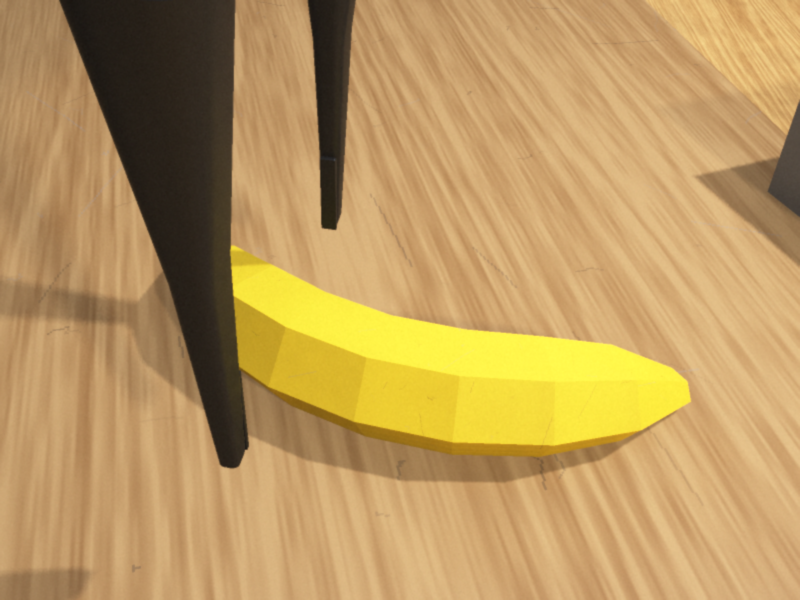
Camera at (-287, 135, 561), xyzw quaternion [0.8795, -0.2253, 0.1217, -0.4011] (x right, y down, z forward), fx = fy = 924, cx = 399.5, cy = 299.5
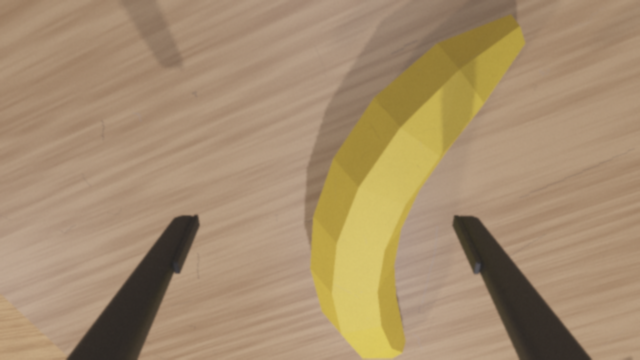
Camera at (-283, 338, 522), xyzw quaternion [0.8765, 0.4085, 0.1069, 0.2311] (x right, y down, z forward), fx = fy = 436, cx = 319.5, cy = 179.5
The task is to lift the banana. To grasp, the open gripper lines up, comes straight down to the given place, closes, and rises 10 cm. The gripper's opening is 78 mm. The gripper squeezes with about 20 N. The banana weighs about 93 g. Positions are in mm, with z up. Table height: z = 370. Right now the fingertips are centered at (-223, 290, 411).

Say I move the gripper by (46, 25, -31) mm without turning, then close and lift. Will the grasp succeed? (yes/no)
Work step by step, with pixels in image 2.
Open fingertips: (350, 214) and (549, 214)
Their height above the table: 10 mm
Way in: a finger hits the banana at (349, 244).
Answer: no
